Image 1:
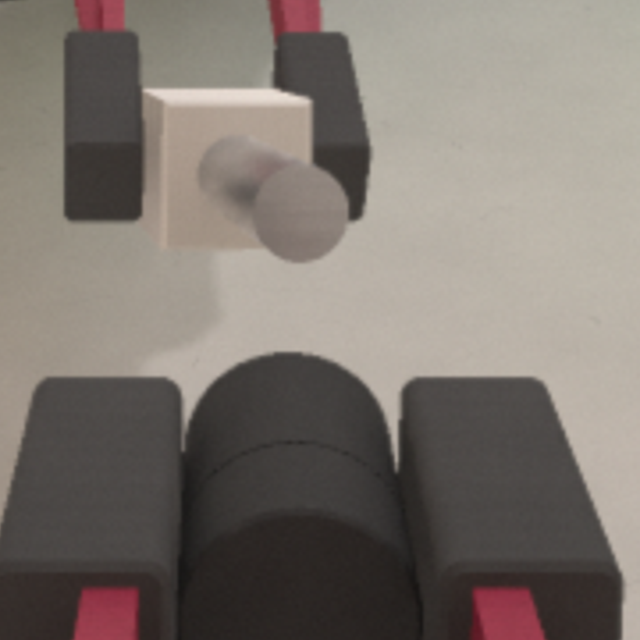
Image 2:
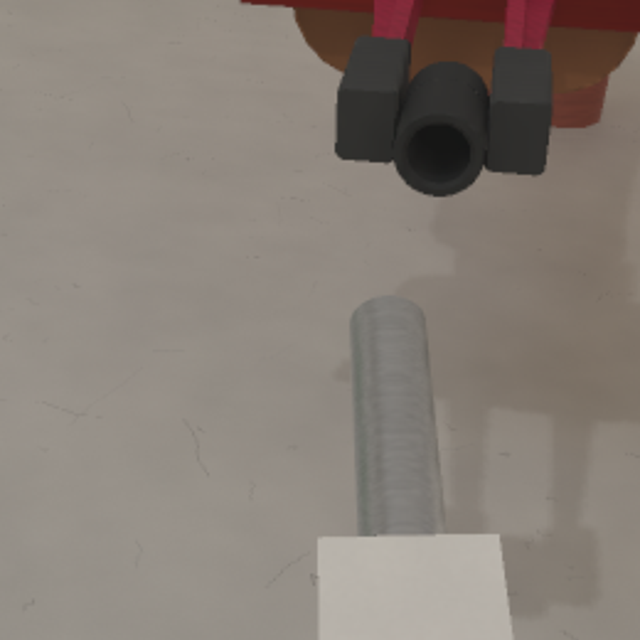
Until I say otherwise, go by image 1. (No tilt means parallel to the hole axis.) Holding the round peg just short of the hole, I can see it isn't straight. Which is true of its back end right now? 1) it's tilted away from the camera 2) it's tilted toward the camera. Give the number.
1
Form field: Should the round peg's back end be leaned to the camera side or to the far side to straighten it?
The back end should be leaned 11° to the camera side.
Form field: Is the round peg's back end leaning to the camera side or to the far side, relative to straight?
The back end leans 11° to the far side.
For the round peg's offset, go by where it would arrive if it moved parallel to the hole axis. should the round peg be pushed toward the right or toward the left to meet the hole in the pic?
toward the left
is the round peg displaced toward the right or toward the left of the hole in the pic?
toward the right
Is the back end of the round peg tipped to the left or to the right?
left
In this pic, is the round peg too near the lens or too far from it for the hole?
Too far
